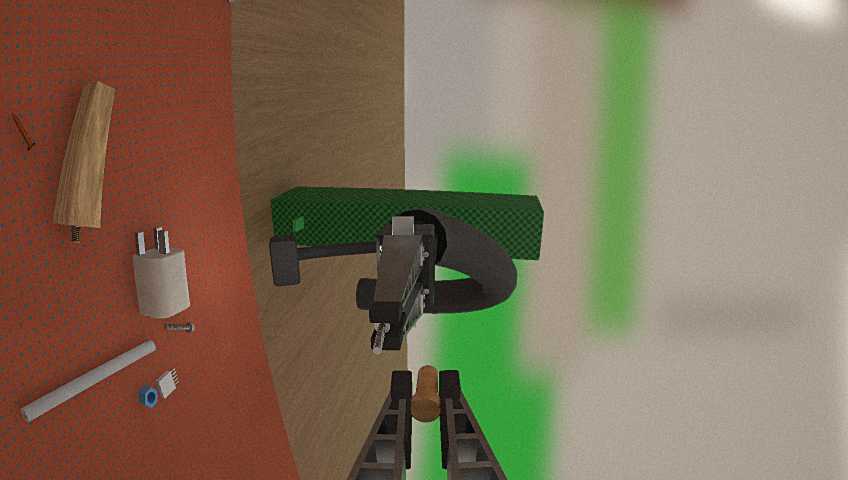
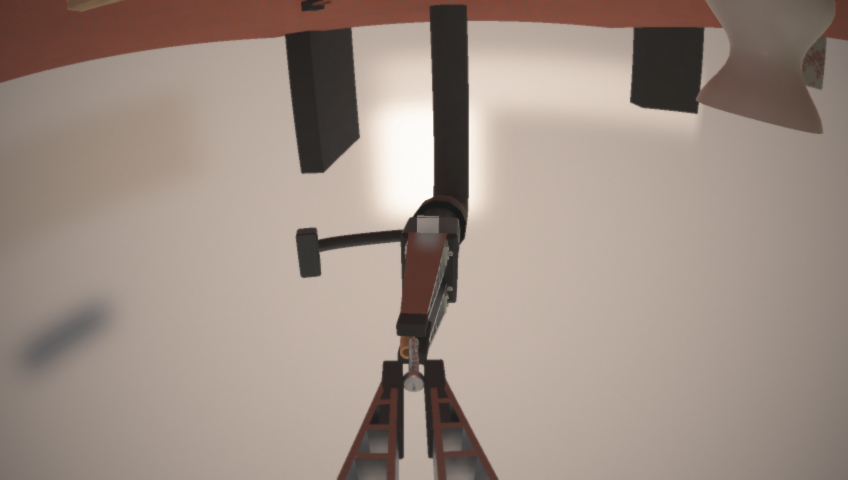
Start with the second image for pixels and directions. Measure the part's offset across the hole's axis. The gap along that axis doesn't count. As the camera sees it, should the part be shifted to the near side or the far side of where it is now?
the far side
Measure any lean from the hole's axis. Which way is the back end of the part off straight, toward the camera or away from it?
Toward the camera, by 3°.
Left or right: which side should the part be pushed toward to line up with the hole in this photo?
left
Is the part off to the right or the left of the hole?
It's off to the right.
